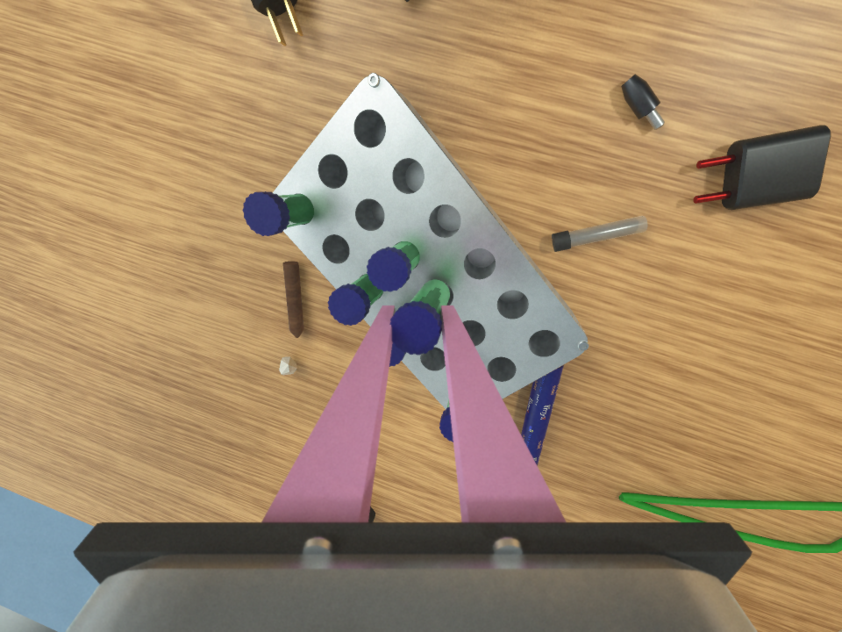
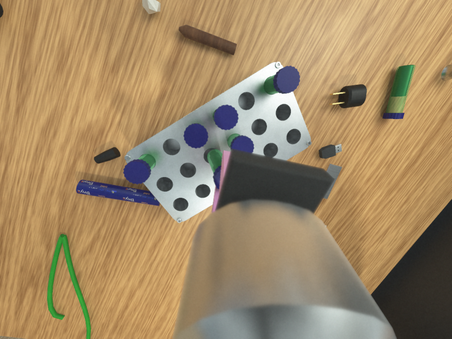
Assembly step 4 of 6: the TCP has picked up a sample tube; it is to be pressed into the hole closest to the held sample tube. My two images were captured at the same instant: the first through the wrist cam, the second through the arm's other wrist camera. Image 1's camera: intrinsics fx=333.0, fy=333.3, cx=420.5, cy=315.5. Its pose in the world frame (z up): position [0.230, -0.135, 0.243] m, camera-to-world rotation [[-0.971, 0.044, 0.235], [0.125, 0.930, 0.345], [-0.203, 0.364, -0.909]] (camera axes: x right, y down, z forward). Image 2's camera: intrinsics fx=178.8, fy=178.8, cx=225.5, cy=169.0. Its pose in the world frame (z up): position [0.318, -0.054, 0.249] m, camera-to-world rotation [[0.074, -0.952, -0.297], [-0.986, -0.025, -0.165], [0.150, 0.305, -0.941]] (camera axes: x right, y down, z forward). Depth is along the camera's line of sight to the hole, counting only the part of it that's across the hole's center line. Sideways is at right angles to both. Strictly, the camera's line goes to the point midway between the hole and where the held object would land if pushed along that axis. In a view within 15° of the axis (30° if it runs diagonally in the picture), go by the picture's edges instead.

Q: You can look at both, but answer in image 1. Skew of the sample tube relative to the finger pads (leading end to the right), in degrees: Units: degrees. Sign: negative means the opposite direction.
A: 10
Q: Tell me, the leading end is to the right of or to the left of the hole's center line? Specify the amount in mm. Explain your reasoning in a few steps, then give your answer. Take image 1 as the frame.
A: Leading end at [435, 293], hole at [438, 295]
Gap along the axis ≈ 5.7 mm
Pushed straight in, it lands at [436, 290]
Its miss has a component of 3.8 px to the left
Scale that way ≈ 1.55 px/mm
Offset = 3.8 / 1.55 = 2.5 mm
Final answer: left, 2.5 mm
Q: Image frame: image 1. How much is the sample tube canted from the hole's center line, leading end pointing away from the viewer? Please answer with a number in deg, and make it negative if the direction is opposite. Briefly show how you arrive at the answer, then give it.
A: If it were straight, the sample tube would be seen about 20° from end-on
It's seen about 16° from end-on
Its back end leans 20 - 16 = 4° toward the viewer, so its leading end points away from the viewer
Final answer: 4
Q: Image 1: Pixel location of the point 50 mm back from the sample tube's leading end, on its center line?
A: [421, 317]
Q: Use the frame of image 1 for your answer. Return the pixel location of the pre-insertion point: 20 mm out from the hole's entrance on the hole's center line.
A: [433, 306]
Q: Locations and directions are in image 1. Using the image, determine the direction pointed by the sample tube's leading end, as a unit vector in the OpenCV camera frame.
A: [0.18, -0.30, 0.94]
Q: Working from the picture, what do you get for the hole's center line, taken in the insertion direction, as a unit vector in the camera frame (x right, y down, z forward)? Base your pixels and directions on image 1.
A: [0.20, -0.36, 0.91]
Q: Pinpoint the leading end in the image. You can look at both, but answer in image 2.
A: [214, 156]
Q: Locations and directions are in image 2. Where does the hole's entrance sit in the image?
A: [211, 156]
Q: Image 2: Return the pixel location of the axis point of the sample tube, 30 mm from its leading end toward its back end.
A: [219, 164]
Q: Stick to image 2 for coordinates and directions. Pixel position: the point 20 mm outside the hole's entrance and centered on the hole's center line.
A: [212, 160]
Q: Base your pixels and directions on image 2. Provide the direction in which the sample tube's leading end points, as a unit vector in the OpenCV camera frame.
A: [-0.21, -0.34, 0.92]
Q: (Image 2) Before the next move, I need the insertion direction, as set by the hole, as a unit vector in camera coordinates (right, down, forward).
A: [-0.15, -0.30, 0.94]
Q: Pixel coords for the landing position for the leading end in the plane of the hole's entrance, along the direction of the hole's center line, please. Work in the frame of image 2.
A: [214, 155]
